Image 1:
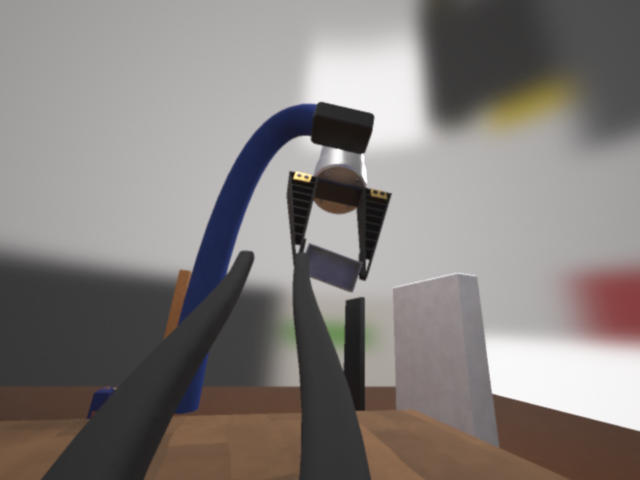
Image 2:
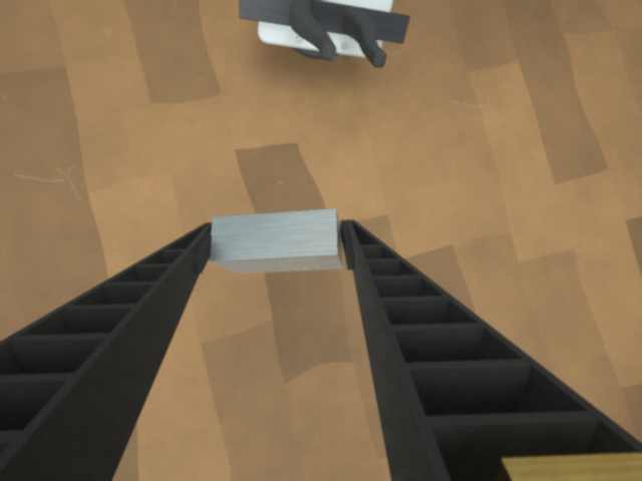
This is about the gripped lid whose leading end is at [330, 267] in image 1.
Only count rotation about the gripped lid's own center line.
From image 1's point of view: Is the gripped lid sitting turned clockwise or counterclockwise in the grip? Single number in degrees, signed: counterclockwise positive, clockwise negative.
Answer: -9

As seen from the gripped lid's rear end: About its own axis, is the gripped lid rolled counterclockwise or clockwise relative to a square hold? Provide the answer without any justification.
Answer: counterclockwise

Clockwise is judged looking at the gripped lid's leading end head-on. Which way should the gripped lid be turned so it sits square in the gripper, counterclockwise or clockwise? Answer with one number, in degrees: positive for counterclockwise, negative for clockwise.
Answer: 9

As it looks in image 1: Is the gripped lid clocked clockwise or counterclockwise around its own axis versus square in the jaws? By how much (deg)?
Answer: clockwise, 9°
